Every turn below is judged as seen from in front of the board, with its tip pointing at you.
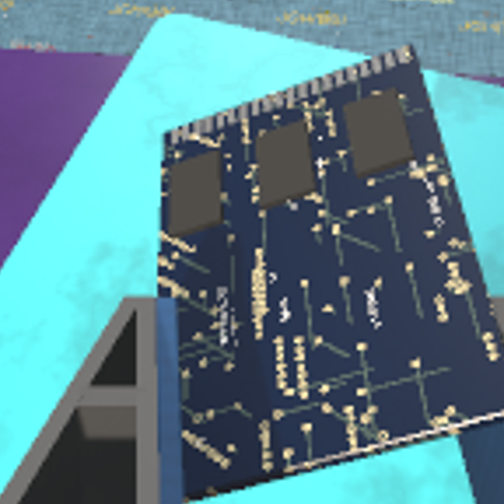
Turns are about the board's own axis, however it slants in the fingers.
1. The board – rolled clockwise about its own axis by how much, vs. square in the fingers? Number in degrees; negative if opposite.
+27
